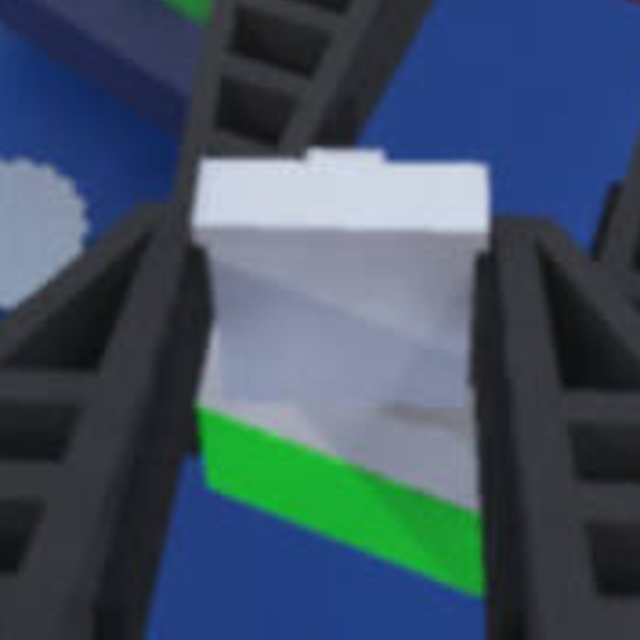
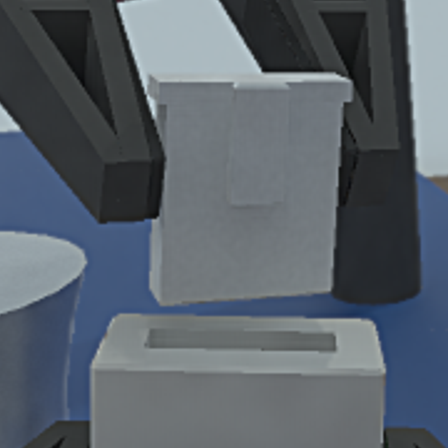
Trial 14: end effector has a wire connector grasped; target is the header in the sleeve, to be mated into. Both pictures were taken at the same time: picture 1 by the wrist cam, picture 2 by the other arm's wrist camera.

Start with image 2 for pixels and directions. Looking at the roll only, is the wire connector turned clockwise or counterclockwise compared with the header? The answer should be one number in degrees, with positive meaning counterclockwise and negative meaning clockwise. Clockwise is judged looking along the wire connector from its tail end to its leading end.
20

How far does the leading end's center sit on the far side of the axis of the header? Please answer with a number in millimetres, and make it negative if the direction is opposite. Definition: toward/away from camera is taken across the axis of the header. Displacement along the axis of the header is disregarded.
6

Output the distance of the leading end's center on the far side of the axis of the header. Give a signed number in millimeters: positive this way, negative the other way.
6

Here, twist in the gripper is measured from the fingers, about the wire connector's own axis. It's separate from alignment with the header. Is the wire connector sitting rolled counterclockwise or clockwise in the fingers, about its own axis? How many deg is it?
0°

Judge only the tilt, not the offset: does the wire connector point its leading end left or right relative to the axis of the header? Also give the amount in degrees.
left, 1°

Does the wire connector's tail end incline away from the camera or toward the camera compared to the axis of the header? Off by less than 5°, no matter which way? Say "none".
none

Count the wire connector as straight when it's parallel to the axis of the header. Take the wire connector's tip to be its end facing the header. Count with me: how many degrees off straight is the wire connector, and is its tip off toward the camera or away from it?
2 degrees, away from the camera.
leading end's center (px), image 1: (346, 377)
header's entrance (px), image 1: (373, 320)
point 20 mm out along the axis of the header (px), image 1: (375, 159)
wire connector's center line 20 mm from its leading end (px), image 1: (342, 204)
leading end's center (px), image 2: (241, 292)
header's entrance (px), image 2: (241, 339)
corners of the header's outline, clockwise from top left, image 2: (150, 328), (334, 332), (337, 351), (143, 347)
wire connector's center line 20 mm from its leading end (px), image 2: (250, 88)
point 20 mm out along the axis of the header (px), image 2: (246, 123)
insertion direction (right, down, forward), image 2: [-0.03, 0.99, 0.14]
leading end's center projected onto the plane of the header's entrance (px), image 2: (240, 316)
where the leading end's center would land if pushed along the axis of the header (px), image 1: (347, 394)
